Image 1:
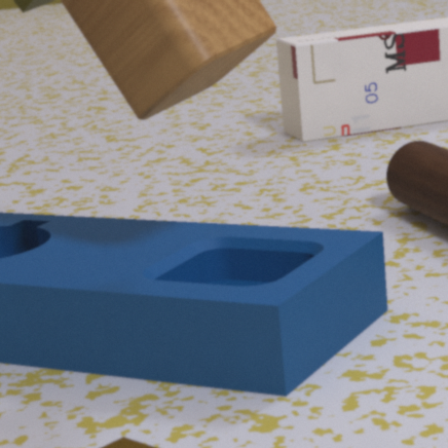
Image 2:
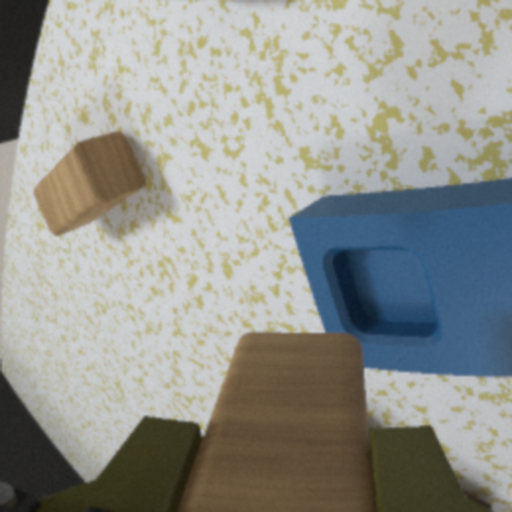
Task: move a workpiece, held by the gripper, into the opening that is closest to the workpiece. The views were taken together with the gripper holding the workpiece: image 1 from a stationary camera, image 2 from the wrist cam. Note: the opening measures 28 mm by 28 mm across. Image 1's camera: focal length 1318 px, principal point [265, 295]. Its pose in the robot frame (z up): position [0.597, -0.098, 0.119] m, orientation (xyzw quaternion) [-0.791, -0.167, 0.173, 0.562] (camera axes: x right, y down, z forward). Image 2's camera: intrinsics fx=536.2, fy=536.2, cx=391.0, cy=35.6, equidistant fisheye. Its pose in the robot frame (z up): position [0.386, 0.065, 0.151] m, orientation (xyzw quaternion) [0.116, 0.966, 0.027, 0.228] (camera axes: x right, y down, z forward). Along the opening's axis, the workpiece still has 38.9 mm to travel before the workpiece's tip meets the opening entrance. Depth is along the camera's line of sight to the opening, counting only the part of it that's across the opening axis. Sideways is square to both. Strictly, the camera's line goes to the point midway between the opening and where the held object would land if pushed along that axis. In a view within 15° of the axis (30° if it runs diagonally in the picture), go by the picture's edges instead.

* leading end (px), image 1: [209, 76]
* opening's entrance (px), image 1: [234, 259]
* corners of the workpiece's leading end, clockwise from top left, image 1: [136, 124], [203, 65], [282, 27], [213, 85]
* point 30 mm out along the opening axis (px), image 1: [220, 119]
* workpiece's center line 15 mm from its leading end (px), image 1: [168, 13]
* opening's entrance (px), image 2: [380, 298]
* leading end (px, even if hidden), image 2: [302, 381]
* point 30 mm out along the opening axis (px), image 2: [320, 361]
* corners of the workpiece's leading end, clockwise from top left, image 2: [239, 331], [358, 333], [361, 423], [250, 421]
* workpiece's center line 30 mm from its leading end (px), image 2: [291, 473]
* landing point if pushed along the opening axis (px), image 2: [383, 296]
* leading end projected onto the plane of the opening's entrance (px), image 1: [227, 260]
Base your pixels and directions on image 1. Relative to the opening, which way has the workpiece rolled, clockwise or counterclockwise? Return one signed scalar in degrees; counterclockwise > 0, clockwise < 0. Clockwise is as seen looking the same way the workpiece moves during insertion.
-13.3
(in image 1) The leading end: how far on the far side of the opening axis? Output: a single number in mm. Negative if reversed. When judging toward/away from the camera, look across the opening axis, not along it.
-0.1
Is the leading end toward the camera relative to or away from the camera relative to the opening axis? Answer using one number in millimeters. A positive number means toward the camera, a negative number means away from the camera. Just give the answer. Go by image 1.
0.1
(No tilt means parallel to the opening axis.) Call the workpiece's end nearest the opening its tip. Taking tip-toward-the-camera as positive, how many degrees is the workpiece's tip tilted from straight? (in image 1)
16.5 degrees
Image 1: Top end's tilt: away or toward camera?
away
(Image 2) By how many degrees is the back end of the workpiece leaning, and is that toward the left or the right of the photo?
19.6°, toward the right.
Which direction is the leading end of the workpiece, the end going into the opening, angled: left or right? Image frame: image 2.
left
